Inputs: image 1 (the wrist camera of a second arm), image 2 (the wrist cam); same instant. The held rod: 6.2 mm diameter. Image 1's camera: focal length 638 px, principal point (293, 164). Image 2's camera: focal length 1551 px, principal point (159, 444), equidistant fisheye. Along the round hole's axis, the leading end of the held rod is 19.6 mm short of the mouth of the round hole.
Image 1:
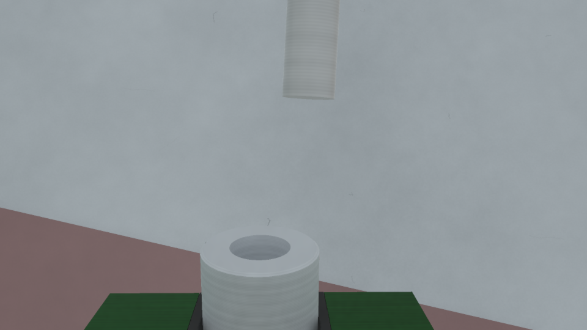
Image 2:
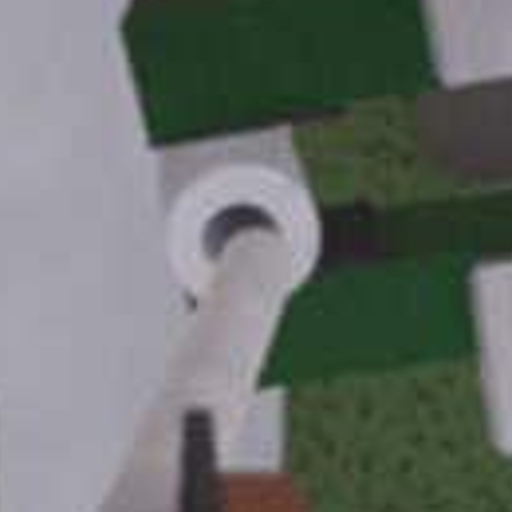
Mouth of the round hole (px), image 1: (260, 247)
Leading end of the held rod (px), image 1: (308, 97)
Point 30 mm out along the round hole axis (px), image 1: (257, 6)
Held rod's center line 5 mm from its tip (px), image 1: (310, 55)
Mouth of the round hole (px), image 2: (241, 240)
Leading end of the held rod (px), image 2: (258, 263)
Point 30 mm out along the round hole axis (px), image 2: (270, 383)
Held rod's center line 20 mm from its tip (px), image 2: (213, 369)
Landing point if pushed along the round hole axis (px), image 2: (240, 183)
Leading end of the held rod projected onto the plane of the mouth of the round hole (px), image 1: (306, 250)
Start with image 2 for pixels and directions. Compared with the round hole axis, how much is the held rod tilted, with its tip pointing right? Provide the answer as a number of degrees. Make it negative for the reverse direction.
14
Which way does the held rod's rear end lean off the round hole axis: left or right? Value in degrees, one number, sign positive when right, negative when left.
-14
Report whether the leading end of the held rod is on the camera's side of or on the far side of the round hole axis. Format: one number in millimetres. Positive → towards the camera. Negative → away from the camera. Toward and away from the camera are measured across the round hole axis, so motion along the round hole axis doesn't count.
5.9
